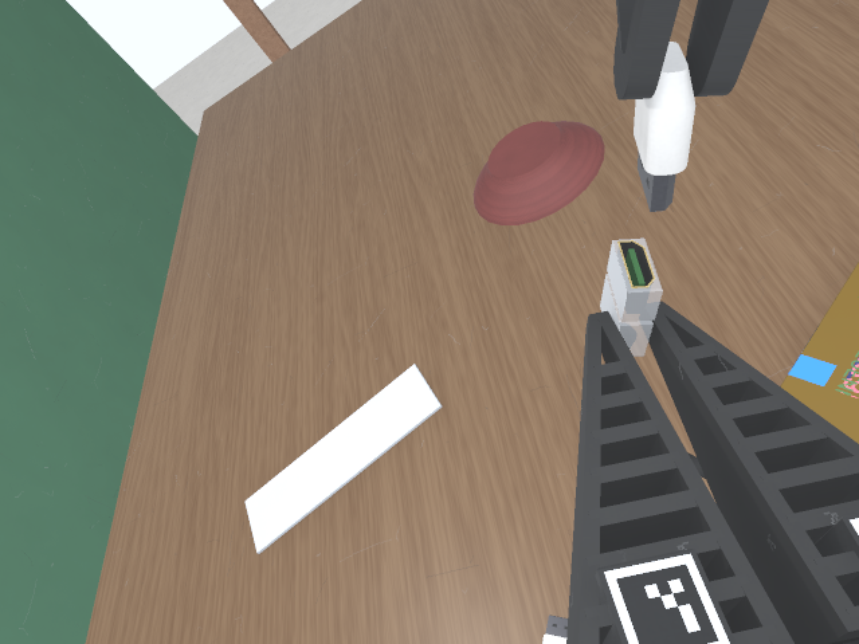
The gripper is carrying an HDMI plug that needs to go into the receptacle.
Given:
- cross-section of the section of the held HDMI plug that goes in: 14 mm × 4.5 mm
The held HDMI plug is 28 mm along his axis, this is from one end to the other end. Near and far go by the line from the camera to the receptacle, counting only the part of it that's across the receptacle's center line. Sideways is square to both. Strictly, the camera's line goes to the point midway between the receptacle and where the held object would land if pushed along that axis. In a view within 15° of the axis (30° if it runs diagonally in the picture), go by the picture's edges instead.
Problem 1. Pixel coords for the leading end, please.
[655, 188]
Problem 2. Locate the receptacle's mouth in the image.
[637, 263]
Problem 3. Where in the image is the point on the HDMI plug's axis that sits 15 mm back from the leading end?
[661, 122]
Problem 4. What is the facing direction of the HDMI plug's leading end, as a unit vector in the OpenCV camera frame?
[0.17, 0.65, 0.74]
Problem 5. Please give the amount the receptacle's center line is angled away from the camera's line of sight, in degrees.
47
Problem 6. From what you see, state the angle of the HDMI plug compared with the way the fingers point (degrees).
8
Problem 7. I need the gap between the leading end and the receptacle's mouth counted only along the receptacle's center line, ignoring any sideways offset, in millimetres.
22.6
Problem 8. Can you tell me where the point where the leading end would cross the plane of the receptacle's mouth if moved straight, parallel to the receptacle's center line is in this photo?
[635, 270]
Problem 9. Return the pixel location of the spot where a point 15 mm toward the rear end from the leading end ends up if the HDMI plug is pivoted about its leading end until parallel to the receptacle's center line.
[670, 121]
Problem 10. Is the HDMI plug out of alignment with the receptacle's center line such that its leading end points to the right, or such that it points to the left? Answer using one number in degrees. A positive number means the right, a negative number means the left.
6
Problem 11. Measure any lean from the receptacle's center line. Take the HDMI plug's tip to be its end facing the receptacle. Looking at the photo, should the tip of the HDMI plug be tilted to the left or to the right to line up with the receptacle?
To the left.
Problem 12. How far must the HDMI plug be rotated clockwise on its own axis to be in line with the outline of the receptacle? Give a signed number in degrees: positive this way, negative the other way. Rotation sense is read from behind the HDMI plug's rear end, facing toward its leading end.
-3
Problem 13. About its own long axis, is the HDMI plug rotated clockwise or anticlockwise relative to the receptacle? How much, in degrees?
3° clockwise
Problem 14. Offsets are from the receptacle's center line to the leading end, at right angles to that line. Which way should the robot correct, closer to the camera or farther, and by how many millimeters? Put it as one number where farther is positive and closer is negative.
+2.4 mm
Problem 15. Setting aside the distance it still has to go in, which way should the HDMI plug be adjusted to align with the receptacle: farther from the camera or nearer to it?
Farther
